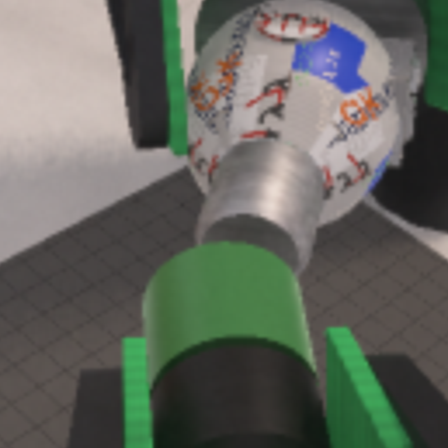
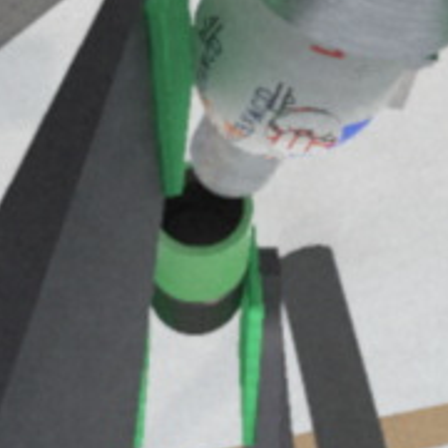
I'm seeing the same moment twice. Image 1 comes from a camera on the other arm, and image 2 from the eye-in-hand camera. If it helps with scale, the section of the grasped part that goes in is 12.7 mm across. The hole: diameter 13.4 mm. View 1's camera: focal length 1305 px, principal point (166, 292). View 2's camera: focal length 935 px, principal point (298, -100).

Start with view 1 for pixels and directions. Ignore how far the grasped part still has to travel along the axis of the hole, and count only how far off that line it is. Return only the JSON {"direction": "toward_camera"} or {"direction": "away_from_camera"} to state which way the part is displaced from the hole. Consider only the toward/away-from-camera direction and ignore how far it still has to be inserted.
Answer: {"direction": "away_from_camera"}
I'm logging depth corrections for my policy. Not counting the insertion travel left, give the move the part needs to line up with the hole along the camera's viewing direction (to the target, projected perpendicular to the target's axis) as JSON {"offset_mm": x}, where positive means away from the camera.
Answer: {"offset_mm": -1.6}
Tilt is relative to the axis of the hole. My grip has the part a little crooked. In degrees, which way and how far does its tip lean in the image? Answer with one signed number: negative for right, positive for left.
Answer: 15.6°
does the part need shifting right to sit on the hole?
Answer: no
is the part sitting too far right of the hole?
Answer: yes
